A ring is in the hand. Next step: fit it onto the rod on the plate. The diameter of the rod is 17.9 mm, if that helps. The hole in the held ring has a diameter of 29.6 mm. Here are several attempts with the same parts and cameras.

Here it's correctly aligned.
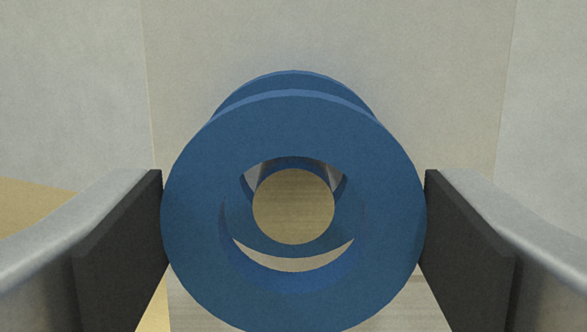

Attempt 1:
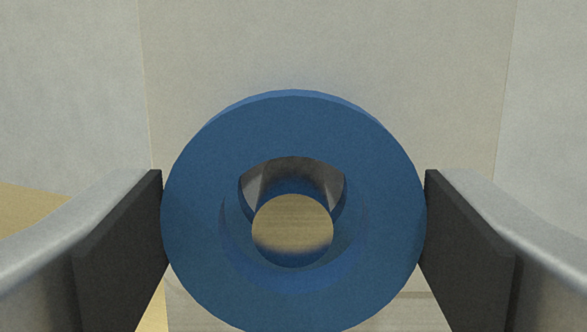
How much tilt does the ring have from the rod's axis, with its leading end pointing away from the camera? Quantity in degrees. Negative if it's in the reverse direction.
0.0

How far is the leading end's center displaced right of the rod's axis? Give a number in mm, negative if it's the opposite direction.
0.2

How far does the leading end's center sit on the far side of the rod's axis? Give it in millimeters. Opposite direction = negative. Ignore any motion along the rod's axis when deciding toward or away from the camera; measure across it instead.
-5.3

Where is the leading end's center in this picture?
[293, 210]

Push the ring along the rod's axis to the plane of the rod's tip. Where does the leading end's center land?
[293, 209]

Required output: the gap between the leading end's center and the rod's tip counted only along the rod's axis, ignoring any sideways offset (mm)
0.7

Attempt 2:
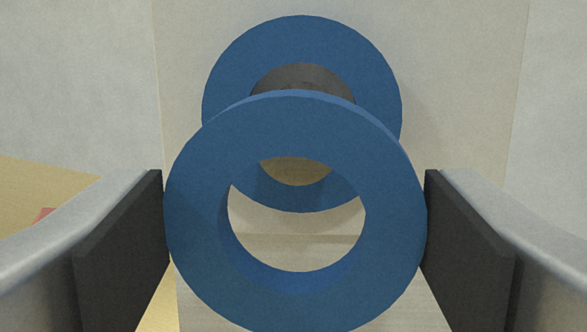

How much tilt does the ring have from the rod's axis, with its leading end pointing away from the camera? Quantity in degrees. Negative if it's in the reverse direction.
-0.5

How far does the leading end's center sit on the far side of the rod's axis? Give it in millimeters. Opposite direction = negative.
13.9

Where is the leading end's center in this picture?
[295, 210]

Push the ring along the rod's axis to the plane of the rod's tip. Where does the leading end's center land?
[295, 207]

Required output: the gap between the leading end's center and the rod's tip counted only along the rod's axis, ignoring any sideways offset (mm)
1.9

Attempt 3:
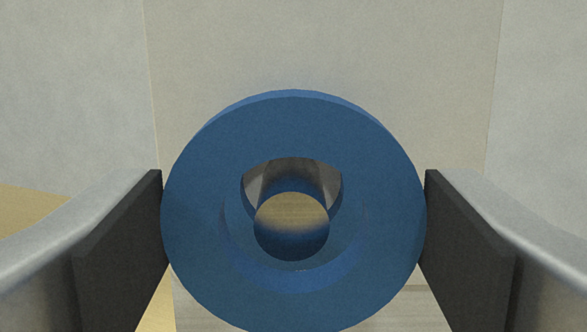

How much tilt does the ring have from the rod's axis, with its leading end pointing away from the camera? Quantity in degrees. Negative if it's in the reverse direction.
-0.9

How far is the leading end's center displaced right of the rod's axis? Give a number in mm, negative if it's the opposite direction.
0.4

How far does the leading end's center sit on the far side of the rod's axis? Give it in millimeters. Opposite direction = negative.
-7.4

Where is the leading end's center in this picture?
[293, 210]

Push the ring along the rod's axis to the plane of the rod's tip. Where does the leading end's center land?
[293, 197]

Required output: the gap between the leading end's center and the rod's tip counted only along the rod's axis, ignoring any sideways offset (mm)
7.4

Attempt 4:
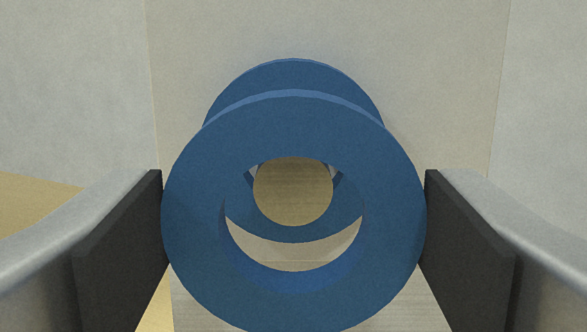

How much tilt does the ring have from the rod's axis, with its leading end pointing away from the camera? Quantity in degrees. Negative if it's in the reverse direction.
-0.3

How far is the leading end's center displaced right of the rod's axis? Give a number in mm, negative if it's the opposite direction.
0.2

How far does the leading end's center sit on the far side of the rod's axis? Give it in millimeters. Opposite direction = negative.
2.7

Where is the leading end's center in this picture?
[293, 210]

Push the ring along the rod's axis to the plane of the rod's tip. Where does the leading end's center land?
[293, 201]

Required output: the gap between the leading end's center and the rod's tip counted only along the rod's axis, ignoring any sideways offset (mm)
5.5

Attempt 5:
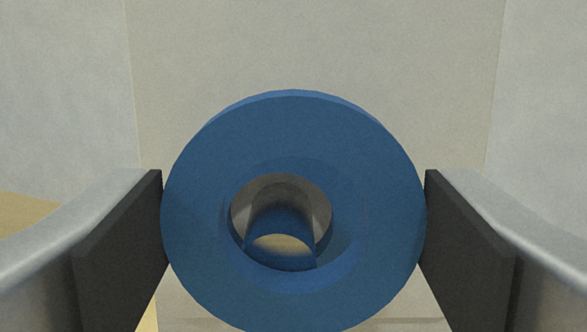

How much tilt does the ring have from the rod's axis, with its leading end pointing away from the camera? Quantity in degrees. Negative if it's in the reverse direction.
0.0

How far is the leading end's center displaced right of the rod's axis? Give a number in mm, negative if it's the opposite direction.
3.0

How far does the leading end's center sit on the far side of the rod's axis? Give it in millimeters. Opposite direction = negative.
-14.7

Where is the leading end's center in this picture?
[293, 210]

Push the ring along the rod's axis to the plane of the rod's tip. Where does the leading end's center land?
[293, 210]

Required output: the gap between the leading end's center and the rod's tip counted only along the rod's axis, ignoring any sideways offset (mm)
0.4

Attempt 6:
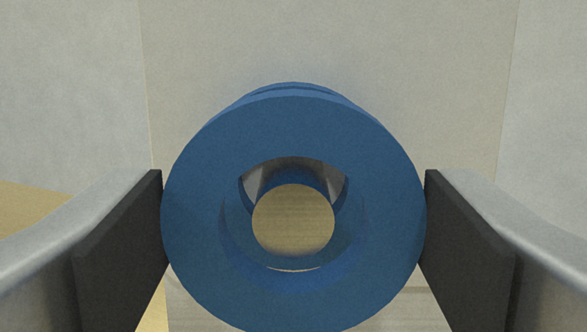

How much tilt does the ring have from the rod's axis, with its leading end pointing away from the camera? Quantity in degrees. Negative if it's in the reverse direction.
-0.1

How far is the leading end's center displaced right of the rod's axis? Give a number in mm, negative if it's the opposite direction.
0.1

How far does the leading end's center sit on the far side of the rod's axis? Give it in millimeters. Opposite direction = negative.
-2.8

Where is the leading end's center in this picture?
[293, 210]

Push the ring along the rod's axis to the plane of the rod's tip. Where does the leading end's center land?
[293, 210]

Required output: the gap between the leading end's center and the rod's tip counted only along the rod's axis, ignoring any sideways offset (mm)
0.2

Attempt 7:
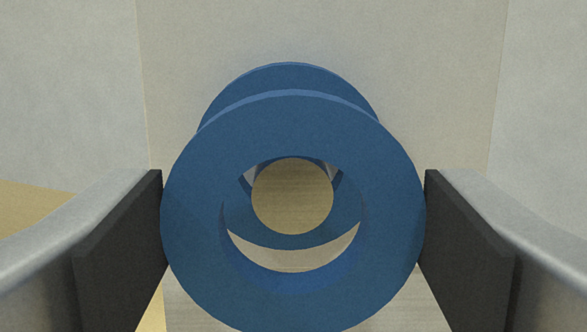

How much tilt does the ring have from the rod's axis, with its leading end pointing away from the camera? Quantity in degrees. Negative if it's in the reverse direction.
0.7

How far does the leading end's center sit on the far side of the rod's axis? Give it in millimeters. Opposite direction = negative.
2.2

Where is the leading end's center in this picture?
[292, 211]

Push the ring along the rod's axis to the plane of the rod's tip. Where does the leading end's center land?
[292, 206]

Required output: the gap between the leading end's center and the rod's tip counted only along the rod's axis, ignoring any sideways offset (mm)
2.5
